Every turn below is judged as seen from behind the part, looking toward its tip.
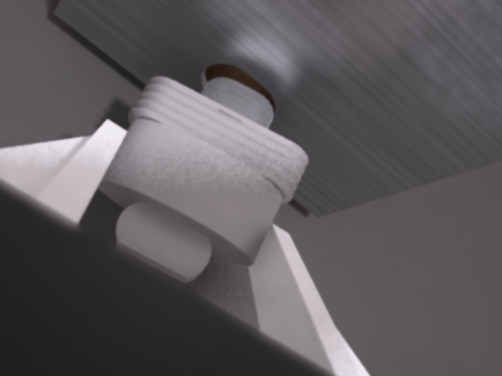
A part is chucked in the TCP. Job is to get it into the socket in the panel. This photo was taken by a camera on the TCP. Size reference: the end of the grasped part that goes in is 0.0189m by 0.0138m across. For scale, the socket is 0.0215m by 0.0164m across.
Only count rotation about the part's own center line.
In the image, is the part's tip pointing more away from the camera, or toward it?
away

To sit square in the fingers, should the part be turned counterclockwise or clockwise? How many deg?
12° clockwise

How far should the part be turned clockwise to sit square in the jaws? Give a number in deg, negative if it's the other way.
12
